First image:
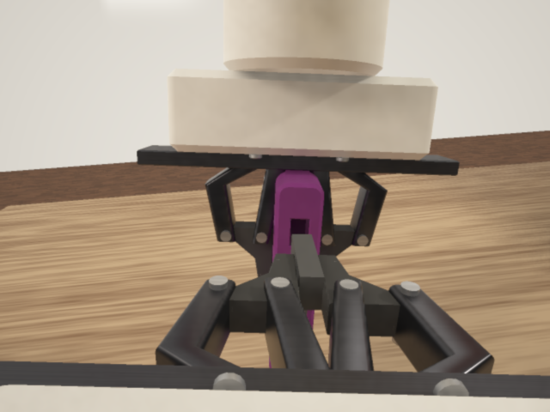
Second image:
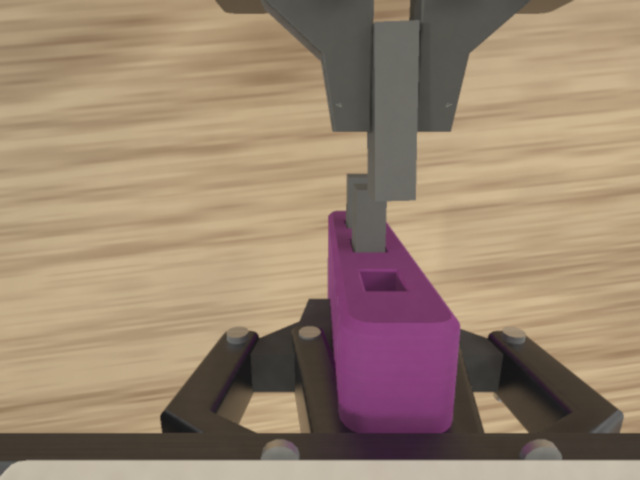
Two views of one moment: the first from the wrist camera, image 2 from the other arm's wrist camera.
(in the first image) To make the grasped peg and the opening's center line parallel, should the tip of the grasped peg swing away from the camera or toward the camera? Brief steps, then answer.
Tip at (300, 248)
20 mm back along its center line: (307, 281)
If it were straight, that would be at (306, 279)
The difference has a component of 2.2 px away from the camera
At about 3.11 px/mm, that's 2.2 / 3.11 = 0.7 mm
Its rear end leans asin(0.7 / 20) = 2° that way, so its tip points toward the camera
Final answer: away

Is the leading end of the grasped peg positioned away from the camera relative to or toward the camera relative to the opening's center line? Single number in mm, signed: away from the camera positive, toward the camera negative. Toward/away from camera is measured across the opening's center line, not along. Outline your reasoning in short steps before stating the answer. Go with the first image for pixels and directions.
The first image: tip at (300, 248), opening at (299, 233)
The second image: tip at (390, 196), opening at (382, 279)
Let g be the gap along the axis, d the offset away from the first image's camera, and s the offset to the right in the first image
s ≈ -0.5 mm
In the first image it looks 5.1 mm out along the axis: 0.4 g + 0.92 d = 5.1
In the second image it looks 13.9 mm out along the axis: 0.94 g + 0.31 d - 0.12 s = 13.9
Solving: g = 15.1 mm, d = -1.0 mm
Final answer: -1.0

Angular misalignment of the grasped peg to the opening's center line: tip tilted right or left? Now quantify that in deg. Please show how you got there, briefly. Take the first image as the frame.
Tip at (300, 248)
20 mm back along its center line: (307, 281)
If it were straight, that would be at (306, 279)
The difference has a component of 1.5 px right
At about 3.54 px/mm, that's 1.5 / 3.54 = 0.4 mm
Its rear end leans asin(0.4 / 20) = 1° that way, so its tip points left
Final answer: left, 1°

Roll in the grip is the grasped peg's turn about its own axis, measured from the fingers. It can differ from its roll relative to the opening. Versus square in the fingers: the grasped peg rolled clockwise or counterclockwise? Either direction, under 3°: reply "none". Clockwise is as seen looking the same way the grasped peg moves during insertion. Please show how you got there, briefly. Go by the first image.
Across its tip, its midline runs from (291, 248) to (310, 248)
Square in the fingers, that would run from (291, 248) to (310, 248)
So it's rolled about 0°
Final answer: none

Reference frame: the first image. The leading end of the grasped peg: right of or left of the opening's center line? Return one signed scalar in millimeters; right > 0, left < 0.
-0.5

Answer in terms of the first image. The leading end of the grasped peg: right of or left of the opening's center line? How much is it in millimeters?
left, 0.5 mm
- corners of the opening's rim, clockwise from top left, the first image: (290, 219), (309, 219), (307, 246), (289, 246)
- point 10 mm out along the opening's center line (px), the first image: (301, 244)
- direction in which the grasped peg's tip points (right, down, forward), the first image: [-0.03, -0.34, 0.94]
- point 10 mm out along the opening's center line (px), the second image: (384, 225)
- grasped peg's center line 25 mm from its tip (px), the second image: (391, 38)
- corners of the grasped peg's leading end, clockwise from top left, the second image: (367, 193), (403, 192), (415, 200), (374, 201)
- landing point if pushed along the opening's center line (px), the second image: (386, 281)
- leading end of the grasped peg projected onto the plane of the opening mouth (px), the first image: (297, 230)
